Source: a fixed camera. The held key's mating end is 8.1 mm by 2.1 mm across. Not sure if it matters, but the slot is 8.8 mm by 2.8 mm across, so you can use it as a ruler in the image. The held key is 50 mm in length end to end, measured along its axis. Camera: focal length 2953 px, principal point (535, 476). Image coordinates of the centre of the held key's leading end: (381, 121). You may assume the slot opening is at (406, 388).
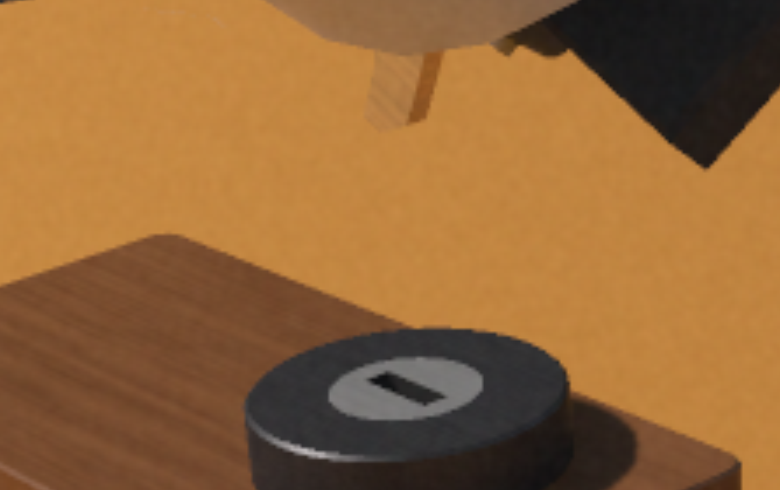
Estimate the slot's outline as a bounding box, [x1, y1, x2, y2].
[364, 371, 448, 406]
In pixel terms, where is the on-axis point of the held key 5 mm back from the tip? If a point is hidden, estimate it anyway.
(392, 75)
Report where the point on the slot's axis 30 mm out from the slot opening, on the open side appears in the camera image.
(376, 71)
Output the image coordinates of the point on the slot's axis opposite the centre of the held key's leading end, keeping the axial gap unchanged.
(379, 108)
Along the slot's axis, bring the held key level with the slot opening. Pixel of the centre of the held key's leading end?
(407, 405)
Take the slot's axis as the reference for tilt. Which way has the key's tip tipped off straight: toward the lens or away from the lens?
Away from the lens, by 21°.
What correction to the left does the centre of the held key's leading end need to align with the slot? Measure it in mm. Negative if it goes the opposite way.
0.0
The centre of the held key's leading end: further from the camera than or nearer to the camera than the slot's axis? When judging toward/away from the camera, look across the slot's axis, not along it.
nearer
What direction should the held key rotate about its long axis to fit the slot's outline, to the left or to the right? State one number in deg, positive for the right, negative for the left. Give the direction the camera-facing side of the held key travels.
0
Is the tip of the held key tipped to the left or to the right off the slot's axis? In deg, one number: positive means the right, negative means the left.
-15
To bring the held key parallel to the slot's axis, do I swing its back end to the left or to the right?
left
